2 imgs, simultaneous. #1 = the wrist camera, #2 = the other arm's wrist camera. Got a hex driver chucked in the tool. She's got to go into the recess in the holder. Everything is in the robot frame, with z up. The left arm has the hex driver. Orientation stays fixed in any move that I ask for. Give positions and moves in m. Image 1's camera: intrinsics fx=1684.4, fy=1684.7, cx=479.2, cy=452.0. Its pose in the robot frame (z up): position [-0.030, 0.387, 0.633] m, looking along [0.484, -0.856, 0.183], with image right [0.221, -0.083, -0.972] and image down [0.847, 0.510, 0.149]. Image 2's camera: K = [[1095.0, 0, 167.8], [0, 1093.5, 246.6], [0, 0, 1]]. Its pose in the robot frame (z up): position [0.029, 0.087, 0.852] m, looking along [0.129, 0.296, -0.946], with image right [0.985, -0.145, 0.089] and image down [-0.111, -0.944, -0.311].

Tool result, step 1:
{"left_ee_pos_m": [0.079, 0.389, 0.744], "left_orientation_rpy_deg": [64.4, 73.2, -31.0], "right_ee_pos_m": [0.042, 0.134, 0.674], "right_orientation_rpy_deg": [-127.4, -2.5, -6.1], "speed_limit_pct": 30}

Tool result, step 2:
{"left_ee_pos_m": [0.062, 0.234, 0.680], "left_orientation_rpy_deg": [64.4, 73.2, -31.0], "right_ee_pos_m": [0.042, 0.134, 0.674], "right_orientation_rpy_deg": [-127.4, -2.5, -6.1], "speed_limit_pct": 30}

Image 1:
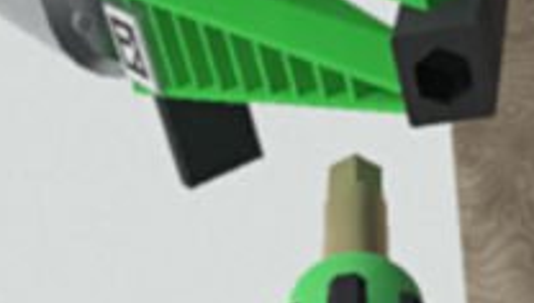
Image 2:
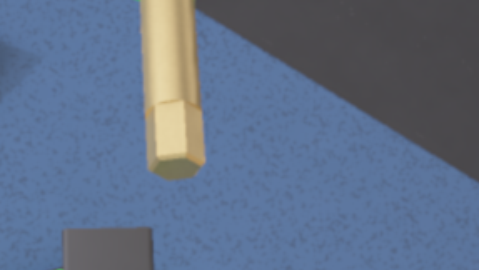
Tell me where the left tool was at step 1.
[0.079, 0.389, 0.744]
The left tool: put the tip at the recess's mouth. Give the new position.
[0.051, 0.229, 0.664]
